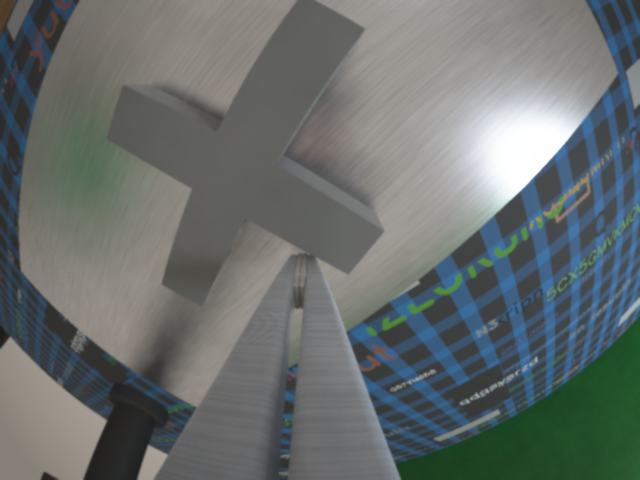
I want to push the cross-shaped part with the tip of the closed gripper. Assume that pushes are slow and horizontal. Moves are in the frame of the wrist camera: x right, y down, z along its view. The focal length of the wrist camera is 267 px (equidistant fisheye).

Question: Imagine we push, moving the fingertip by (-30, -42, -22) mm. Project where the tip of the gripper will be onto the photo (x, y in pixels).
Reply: (231, 170)

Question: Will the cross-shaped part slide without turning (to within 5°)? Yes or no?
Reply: Yes
